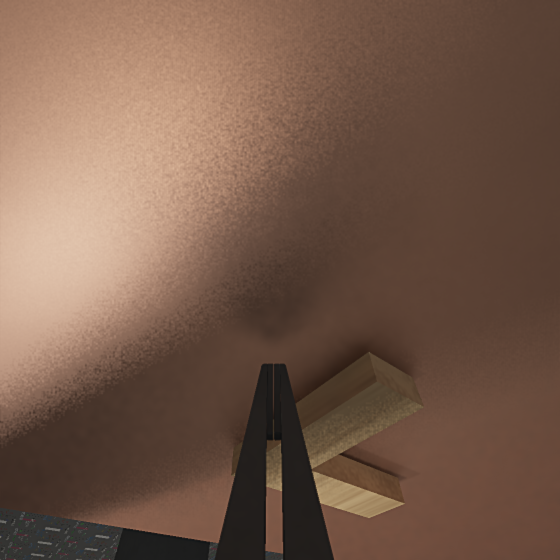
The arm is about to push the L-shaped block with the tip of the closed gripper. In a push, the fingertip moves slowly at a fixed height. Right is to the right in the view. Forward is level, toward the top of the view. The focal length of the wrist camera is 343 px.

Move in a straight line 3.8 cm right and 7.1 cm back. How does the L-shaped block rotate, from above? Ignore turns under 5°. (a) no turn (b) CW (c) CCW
b
